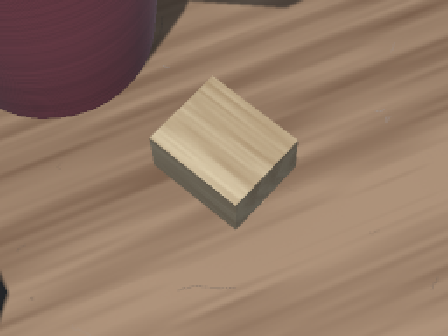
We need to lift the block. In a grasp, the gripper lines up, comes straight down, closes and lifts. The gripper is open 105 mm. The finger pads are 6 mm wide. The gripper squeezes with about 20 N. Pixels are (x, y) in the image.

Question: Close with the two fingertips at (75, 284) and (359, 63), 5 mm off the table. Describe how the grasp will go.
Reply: It's held firmly, and lifts cleanly.
